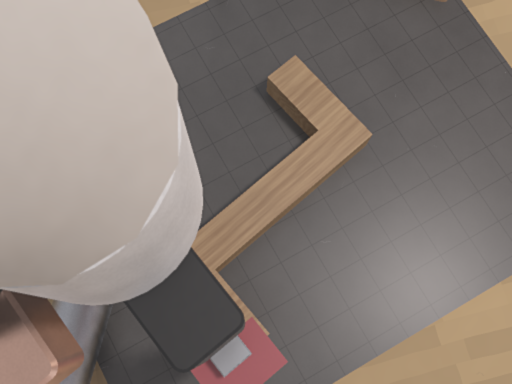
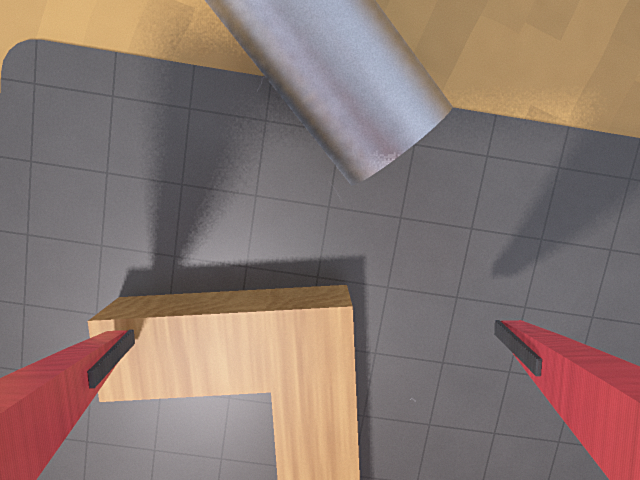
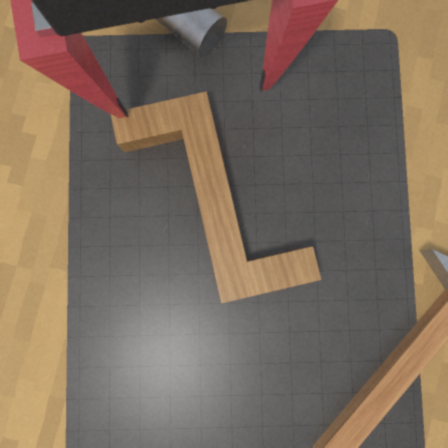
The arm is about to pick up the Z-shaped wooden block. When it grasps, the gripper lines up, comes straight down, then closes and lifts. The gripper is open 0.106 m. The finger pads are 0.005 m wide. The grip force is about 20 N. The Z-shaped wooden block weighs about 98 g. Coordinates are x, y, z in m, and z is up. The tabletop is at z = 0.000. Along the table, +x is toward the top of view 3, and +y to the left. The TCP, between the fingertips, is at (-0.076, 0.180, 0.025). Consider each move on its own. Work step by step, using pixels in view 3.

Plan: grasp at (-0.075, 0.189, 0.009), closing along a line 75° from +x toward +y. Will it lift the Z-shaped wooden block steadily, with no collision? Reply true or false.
Open fingertips: (123, 91) and (245, 124)
Their height above the table: 0.009 m
Way in: clear.
The fingers overlap it by 0.014 m from their tips.
They meet a corner or a slope.
That's too steep for friction to hold.
Answer: false

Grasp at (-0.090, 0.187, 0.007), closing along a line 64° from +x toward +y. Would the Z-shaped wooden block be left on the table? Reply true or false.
Open fingertips: (130, 99) and (244, 153)
Their height above the table: 0.007 m
Way in: clear.
The fingers overlap it by 0.016 m from their tips.
They meet a corner or a slope.
That's too steep for friction to hold.
Answer: true

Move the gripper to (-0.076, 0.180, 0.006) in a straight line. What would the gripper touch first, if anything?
Path of the gripper's tip: (194, 101) to (195, 110)
Height above the table: 0.025 m to 0.006 m
After 0.001 m, a finger hits the Z-shaped wooden block at (128, 113).
Answer: The Z-shaped wooden block

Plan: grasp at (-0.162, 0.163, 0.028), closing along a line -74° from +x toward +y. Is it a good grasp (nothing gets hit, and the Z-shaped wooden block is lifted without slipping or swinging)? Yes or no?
Open fingertips: (148, 228) and (281, 189)
Their height above the table: 0.028 m
Way in: clear.
Between the pads: nothing. They close 0.005 m short of it.
Answer: No

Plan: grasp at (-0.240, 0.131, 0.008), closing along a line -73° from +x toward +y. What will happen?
Open fingertips: (192, 328) and (319, 289)
Their height above the table: 0.008 m
Way in: clear.
Between the pads: nothing. They close 0.006 m to the side of it.
Answer: The fingers miss it, and close on air.
